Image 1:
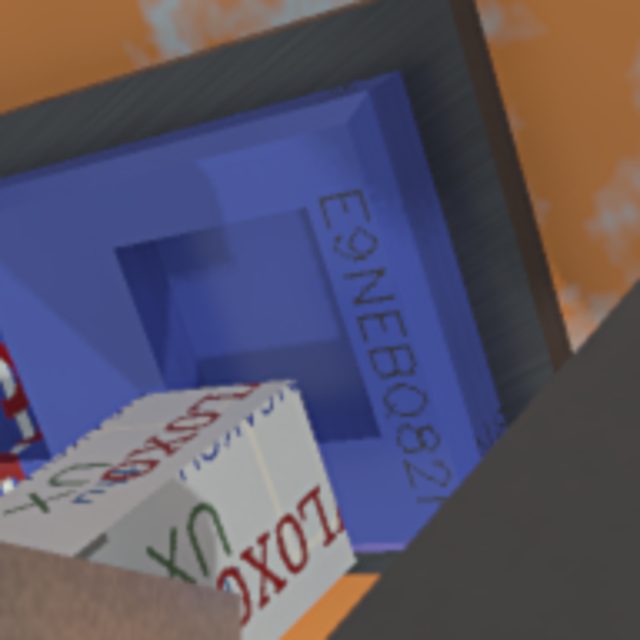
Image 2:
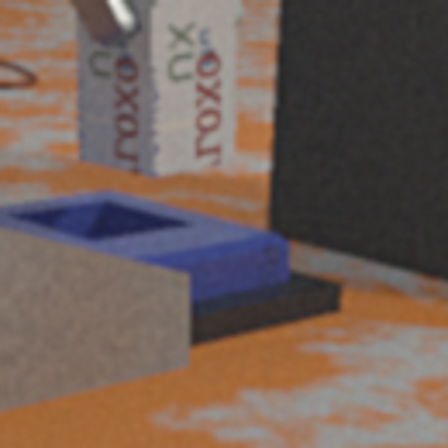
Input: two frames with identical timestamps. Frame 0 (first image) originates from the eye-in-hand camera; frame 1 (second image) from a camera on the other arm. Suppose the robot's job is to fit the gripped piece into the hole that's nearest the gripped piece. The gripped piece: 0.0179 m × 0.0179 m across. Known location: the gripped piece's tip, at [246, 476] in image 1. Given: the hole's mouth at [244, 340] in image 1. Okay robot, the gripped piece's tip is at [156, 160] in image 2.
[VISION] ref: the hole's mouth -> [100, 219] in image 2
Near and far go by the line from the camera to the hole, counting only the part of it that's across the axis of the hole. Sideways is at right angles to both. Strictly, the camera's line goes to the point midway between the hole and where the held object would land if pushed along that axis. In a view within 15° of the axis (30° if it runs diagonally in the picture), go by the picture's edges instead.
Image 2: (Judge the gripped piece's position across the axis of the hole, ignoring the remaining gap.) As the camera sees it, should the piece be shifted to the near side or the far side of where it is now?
the far side
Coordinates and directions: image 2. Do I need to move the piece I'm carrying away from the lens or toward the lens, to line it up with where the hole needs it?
I need to move it away from the lens.
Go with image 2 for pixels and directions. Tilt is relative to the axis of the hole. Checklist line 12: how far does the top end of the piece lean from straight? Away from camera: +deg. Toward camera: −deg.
-2.1°
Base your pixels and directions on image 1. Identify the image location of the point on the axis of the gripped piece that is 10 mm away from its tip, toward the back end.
[183, 529]
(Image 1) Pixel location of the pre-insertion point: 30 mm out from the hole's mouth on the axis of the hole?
[60, 487]
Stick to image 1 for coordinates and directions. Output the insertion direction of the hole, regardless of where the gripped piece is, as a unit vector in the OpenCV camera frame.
[0.55, -0.47, 0.69]
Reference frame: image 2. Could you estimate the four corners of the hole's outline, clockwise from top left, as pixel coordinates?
[4, 215], [107, 200], [197, 224], [92, 242]
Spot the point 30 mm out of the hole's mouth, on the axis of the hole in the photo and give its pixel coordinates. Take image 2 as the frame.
[106, 41]
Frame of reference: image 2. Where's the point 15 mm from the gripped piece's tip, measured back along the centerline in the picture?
[155, 68]
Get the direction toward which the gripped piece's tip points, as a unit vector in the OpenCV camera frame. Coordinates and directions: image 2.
[0.03, 0.97, 0.22]
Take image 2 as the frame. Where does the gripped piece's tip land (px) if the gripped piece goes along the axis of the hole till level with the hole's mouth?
[153, 227]
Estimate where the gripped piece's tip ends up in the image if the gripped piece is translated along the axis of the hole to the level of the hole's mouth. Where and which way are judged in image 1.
[305, 422]
